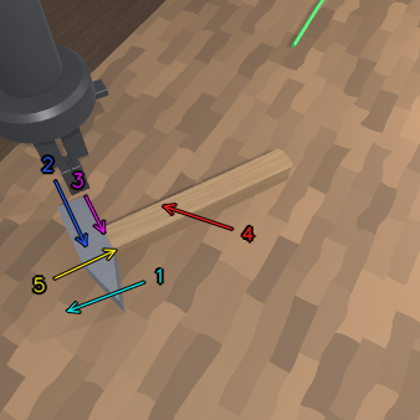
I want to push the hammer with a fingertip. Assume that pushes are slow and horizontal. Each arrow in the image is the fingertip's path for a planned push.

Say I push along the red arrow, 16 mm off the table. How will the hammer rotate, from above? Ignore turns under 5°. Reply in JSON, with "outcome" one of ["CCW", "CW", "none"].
{"outcome": "CCW"}
